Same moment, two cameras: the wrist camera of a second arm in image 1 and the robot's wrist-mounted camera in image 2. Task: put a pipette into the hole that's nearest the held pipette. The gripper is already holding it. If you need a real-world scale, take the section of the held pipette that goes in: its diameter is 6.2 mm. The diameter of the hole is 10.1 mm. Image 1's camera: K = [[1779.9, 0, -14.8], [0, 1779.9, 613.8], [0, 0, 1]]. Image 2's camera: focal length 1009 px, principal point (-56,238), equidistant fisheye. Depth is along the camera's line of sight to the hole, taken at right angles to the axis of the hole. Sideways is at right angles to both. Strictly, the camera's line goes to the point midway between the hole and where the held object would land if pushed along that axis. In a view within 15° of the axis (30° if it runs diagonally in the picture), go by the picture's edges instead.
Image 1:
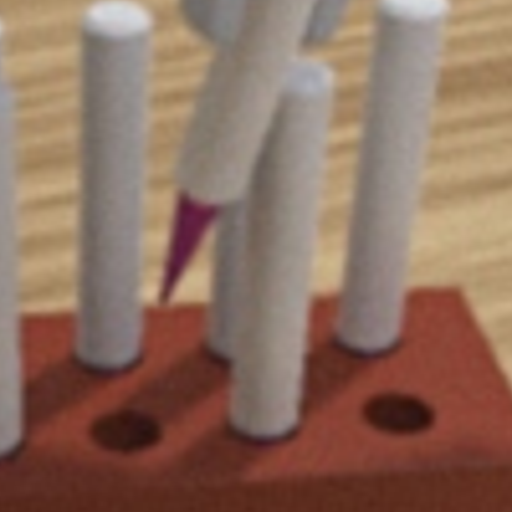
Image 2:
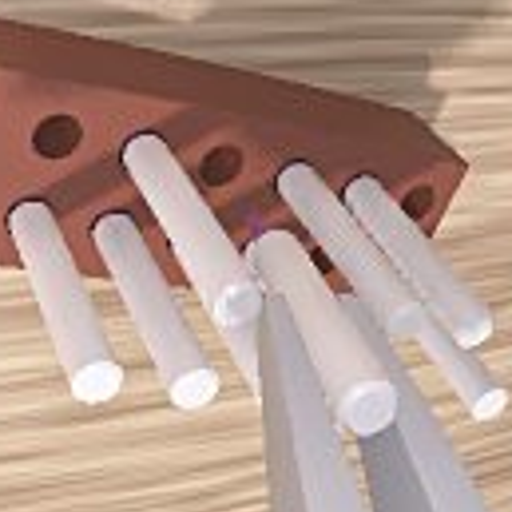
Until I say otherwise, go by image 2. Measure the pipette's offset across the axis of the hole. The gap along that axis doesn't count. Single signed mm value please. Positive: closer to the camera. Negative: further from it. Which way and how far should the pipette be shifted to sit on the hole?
-4.1

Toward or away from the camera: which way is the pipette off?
Toward the camera

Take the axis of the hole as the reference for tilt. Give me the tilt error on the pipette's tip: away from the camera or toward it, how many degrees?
Away from the camera, 15°

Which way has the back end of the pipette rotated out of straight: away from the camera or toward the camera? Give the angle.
Toward the camera, 15°

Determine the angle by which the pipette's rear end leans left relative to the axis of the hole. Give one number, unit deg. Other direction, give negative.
2

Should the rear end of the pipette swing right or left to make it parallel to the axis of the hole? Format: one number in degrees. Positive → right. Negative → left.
2
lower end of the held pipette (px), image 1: (162,301)
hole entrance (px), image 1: (125,432)
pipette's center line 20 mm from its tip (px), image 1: (211,168)
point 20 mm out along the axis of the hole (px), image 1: (129,303)
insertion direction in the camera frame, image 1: [0.03, 0.75, 0.67]
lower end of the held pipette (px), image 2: (249,212)
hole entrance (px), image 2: (221,165)
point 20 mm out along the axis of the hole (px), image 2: (261,218)
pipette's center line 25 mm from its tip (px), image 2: (286,270)
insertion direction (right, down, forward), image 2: [-0.16, -0.56, 0.81]
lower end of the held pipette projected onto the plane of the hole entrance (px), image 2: (208,156)
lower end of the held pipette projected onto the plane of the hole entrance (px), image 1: (156,437)

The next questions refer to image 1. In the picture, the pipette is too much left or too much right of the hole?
Too much right

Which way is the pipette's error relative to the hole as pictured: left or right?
Right
